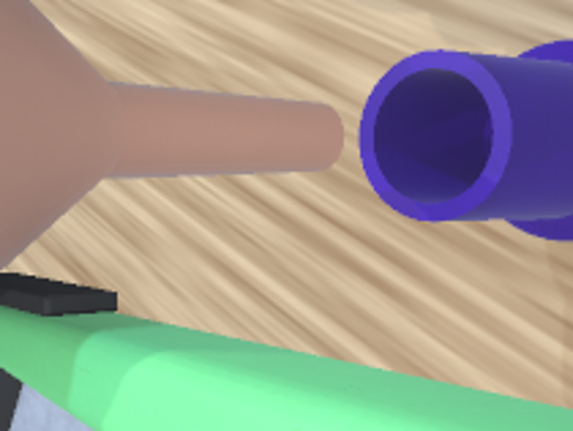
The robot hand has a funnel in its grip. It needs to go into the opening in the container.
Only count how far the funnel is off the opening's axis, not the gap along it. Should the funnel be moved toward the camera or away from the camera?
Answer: toward the camera
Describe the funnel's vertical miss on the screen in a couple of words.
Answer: Too far down
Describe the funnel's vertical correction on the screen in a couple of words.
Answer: Move it up
